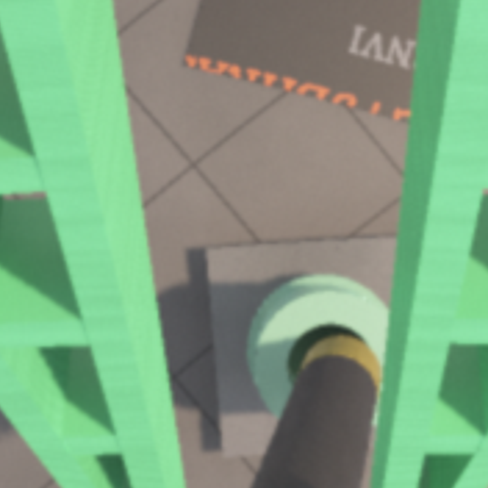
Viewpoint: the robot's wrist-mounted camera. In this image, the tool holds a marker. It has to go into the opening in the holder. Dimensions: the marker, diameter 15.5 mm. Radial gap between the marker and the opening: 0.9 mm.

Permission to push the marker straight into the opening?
Not yet. Tilt the marker's tail end 8° to the right and 9° toward the top of the picture, pivoting on its leading end. Shift the marker 2.0 mm to the left and 0.7 mm toward the top of the picture. Then slide it straight in.
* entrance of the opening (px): [330, 366]
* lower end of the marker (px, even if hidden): [342, 372]
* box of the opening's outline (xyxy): [287, 323, 373, 408]
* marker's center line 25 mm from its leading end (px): [330, 410]
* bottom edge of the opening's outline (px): [330, 408]
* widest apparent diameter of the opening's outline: 87 px
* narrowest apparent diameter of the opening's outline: 84 px
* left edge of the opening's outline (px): [287, 366]
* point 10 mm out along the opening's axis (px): [333, 372]
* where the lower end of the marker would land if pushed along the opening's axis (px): [340, 369]
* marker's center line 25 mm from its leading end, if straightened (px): [350, 390]
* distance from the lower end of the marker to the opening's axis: 2.1 mm
